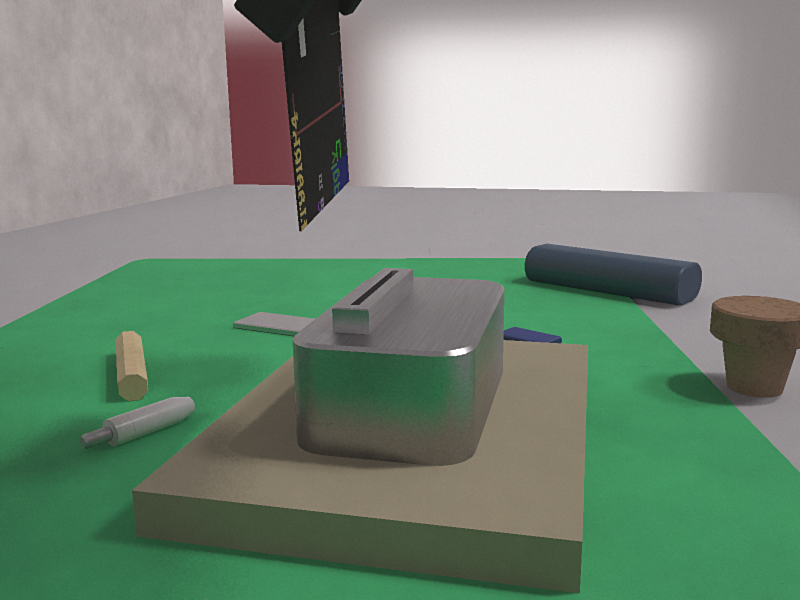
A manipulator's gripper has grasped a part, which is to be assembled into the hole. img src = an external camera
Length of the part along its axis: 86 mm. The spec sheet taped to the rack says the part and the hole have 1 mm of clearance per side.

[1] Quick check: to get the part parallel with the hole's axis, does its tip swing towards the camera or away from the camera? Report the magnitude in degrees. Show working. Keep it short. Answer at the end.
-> If it were straight, the part would be seen about 83° from end-on
It's seen about 71° from end-on
Its upper end leans 83 - 71 = 12° towards the camera, so its tip points away from the camera
Final answer: Towards, 12 degrees
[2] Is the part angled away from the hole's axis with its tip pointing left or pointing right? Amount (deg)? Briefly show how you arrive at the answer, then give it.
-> Tip at (326, 204)
50 mm back along its center line: (315, 60)
If it were straight, that would be at (321, 58)
The difference has a component of 5.1 px left
At about 2.99 px/mm, that's 5.1 / 2.99 = 1.7 mm
Its upper end leans asin(1.7 / 50) = 2° that way, so its tip points right
Final answer: Right, 2 degrees
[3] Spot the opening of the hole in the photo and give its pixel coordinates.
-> (376, 286)
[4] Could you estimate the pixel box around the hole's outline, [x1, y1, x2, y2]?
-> [350, 270, 399, 305]
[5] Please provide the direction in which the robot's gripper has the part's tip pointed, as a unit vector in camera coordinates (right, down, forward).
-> [0.03, 0.90, 0.43]
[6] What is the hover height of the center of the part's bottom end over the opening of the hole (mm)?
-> 29.4 mm
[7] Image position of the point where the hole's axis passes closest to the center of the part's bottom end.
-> (375, 205)
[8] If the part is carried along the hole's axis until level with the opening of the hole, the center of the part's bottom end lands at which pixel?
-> (329, 284)
